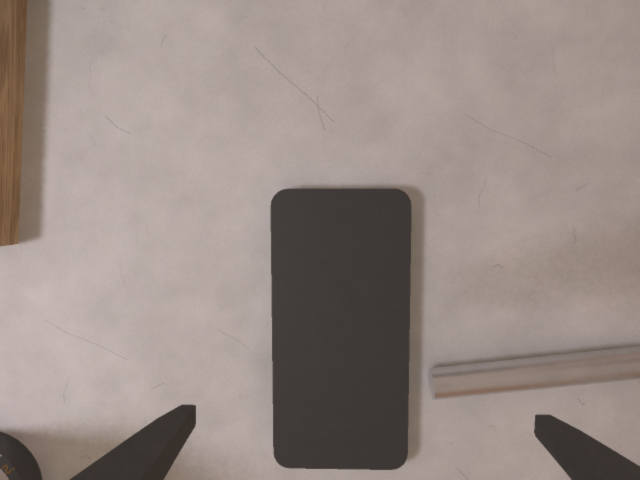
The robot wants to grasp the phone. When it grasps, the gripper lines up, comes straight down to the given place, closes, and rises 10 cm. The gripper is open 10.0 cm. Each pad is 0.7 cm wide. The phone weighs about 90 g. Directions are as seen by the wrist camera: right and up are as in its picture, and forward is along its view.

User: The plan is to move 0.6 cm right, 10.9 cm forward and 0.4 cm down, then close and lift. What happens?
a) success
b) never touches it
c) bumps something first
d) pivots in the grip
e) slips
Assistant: b

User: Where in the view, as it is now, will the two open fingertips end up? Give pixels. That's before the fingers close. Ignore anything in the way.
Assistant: [261, 343] and [448, 348]

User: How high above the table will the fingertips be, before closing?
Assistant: 1.6 cm

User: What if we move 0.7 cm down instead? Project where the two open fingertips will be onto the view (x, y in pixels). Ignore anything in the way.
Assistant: [196, 438] and [534, 448]

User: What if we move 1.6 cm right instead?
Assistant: [249, 414] and [589, 423]
